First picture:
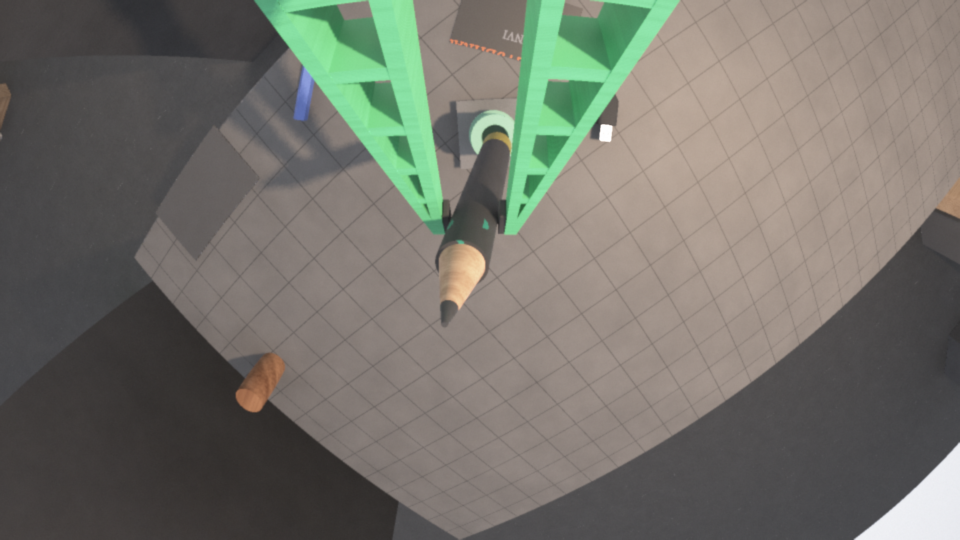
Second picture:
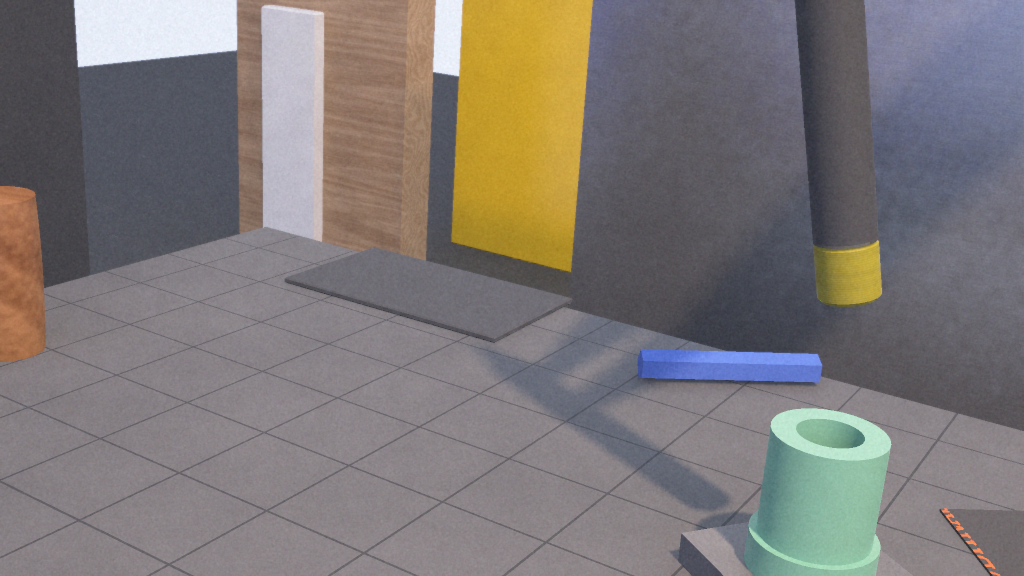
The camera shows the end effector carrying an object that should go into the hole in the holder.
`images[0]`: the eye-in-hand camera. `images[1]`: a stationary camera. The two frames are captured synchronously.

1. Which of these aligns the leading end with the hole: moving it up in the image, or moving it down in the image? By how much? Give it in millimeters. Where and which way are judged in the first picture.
up, 0.8 mm
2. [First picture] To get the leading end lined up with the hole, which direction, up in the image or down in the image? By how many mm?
up, 0.8 mm
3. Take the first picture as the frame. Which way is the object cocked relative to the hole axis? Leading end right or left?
right
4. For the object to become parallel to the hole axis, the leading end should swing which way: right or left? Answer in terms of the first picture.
left
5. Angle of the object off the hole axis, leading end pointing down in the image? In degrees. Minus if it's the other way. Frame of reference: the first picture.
-9.8
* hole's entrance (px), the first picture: (495, 138)
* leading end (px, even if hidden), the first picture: (497, 145)
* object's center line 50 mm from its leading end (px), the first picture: (488, 176)
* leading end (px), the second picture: (849, 298)
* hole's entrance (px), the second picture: (830, 433)
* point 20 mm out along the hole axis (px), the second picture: (842, 361)
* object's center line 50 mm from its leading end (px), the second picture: (835, 96)
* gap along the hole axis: 36.8 mm
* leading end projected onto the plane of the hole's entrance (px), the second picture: (827, 433)
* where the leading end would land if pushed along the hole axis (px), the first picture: (495, 139)
